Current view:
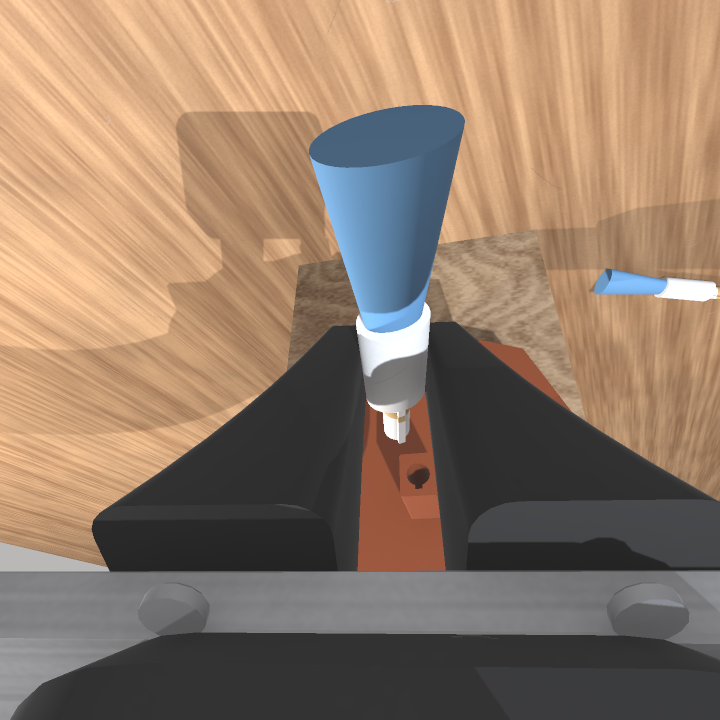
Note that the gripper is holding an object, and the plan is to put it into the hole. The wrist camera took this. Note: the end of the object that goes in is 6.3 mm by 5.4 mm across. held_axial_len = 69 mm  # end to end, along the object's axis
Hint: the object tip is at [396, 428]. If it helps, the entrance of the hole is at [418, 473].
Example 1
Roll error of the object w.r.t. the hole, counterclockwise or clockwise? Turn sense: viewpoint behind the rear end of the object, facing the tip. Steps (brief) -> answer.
Across its tip, its midline runs from [384, 432] to [408, 424]
Matched to the hole, that would run from [384, 428] to [409, 428]
So it's rolled about 17° counterclockwise
=> Counterclockwise
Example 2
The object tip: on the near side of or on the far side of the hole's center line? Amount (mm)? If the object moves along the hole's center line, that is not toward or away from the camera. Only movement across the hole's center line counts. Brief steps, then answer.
Tip at [396, 428], hole at [418, 473]
Gap along the axis ≈ 24.3 mm
Pushed straight in, it lands at [411, 469]
Its miss has a component of 6.4 px to the far side
Scale that way ≈ 3.79 px/mm
Offset = 6.4 / 3.79 = 1.7 mm
=> Far side, 1.7 mm
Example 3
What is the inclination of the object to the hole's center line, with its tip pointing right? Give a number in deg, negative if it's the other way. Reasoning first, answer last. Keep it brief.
Tip at [396, 428]
50 mm back along its center line: [391, 269]
If it were straight, that would be at [337, 265]
The difference has a component of 49.1 px right
At about 7.75 px/mm, that's 49.1 / 7.75 = 6.3 mm
Its rear end leans asin(6.3 / 50) = 7° that way, so its tip points left
=> -7
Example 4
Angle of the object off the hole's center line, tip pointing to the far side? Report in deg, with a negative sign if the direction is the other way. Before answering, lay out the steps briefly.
If it were straight, the object would be seen about 27° from end-on
It's seen about 24° from end-on
Its rear end leans 27 - 24 = 3° to the near side, so its tip points to the far side
=> 3
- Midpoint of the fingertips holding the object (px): [394, 359]
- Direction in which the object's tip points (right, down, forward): [0.08, 0.52, 0.85]
